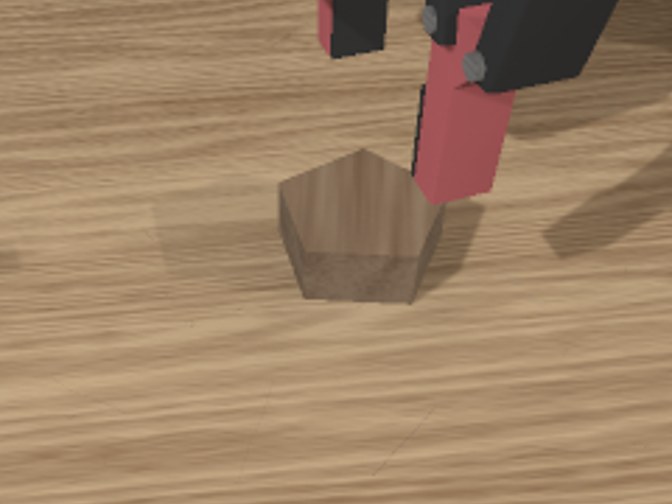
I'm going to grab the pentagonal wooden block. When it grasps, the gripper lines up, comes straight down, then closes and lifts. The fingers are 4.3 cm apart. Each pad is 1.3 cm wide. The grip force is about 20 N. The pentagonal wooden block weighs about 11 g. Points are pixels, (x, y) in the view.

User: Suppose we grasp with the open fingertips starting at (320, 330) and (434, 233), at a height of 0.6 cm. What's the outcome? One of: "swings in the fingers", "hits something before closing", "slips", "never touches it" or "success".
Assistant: hits something before closing
